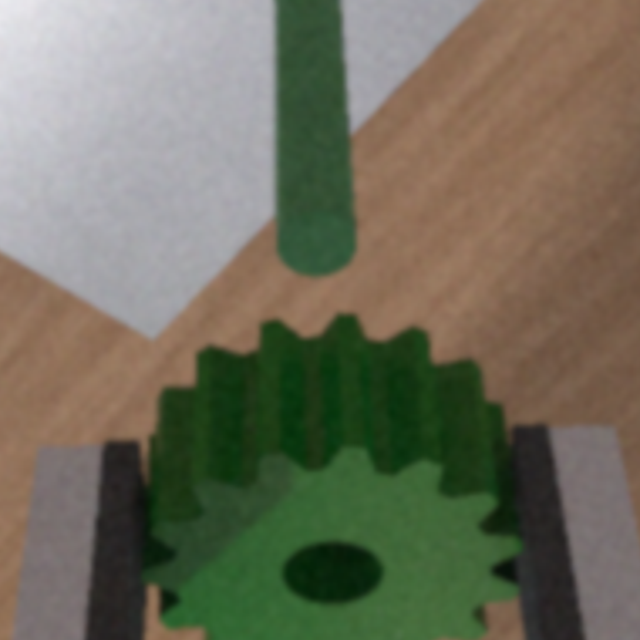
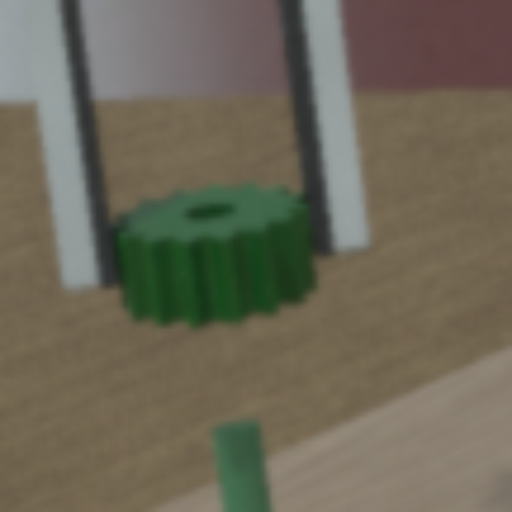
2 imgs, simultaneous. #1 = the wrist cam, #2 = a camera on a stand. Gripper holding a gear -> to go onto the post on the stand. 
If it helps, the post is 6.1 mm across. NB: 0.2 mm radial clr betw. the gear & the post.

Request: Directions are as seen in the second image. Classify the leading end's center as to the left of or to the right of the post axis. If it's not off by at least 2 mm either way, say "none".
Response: none
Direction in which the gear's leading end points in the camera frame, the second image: [0.08, 0.95, 0.30]
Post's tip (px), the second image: (236, 426)
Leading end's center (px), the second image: (221, 296)
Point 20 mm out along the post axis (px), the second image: (214, 270)
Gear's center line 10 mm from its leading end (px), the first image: (332, 560)
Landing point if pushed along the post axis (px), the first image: (321, 276)
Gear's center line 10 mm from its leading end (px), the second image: (211, 219)
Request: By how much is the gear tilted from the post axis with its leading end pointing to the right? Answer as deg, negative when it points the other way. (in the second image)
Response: 0
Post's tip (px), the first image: (316, 244)
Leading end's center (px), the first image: (327, 437)
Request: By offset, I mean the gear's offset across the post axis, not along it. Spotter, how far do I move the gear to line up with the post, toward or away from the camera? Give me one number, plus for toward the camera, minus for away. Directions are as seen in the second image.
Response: -3 mm
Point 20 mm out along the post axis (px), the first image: (323, 433)
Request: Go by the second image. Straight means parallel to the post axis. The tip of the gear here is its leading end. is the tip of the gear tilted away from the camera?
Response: yes
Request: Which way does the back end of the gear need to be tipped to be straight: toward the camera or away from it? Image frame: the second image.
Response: The back end needs to be tipped away from the camera.
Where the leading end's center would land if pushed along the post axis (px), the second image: (239, 431)
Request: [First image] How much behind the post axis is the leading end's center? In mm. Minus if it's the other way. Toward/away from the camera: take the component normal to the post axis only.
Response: 3
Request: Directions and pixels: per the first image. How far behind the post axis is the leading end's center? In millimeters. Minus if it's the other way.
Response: 3
